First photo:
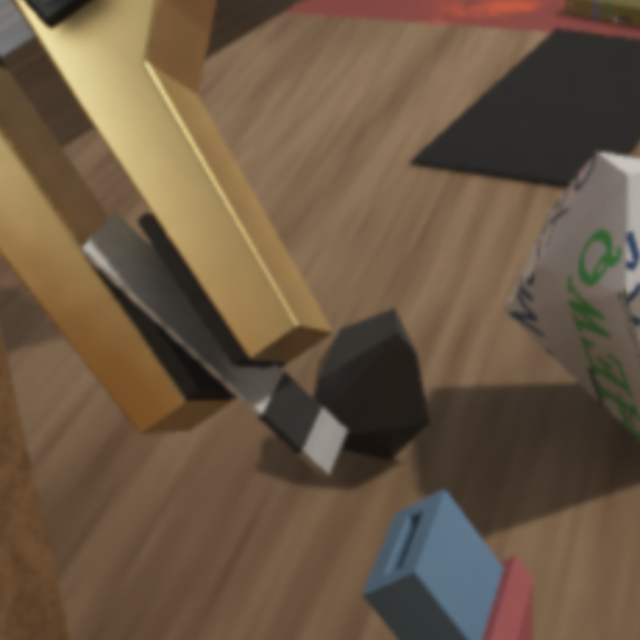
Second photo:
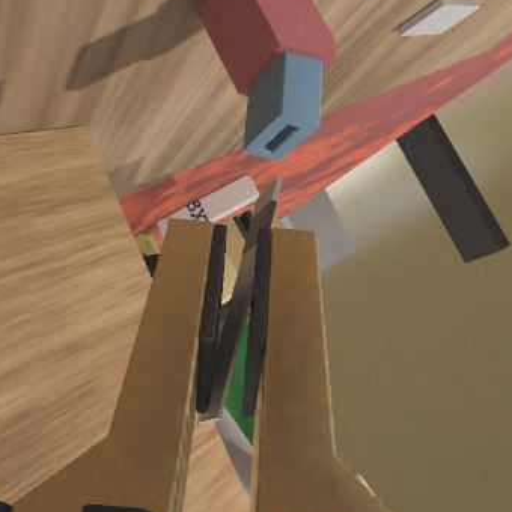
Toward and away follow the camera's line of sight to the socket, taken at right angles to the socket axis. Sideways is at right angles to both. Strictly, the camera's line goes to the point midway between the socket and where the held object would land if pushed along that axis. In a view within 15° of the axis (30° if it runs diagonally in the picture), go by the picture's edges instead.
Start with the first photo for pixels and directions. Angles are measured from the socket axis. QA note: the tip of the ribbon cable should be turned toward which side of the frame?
Left
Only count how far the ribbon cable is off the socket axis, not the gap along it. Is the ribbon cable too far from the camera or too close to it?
Too far from the camera, by 5.8 mm.
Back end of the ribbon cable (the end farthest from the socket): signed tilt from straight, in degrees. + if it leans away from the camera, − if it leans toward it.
4.7°
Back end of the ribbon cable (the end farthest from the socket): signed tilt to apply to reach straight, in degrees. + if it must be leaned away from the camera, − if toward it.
-4.7°
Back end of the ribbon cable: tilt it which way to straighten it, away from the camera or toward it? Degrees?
Toward the camera, 4.7°
